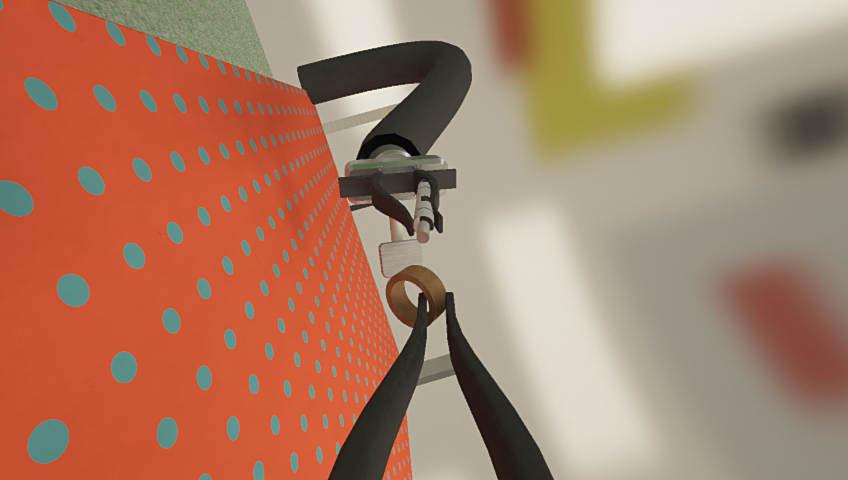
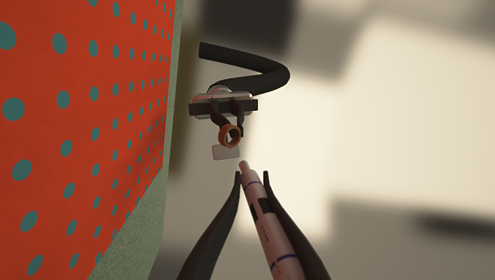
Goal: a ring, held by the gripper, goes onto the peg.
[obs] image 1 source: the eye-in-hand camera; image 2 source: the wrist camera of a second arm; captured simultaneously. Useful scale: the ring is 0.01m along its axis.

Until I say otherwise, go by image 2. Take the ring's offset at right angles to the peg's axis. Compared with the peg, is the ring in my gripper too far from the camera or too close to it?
It's too far from the camera.
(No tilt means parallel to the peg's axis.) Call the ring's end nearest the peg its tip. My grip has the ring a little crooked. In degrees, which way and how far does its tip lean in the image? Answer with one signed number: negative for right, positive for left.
-31°
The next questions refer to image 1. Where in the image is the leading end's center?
[422, 291]
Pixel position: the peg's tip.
[422, 237]
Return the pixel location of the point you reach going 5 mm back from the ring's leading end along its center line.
[416, 296]
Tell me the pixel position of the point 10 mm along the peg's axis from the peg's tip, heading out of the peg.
[422, 244]
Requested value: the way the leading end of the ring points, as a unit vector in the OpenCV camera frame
[0.55, -0.33, 0.77]
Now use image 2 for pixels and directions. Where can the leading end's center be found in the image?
[232, 137]
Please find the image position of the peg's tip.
[243, 164]
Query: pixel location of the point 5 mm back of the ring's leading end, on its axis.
[229, 136]
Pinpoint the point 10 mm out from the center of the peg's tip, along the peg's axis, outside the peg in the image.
[241, 159]
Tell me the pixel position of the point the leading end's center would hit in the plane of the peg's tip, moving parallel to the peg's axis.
[245, 165]
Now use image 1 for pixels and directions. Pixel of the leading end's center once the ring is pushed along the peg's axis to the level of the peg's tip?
[424, 236]
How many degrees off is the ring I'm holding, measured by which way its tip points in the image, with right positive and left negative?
32°
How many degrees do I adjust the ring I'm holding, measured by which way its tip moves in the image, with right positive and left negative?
-32°
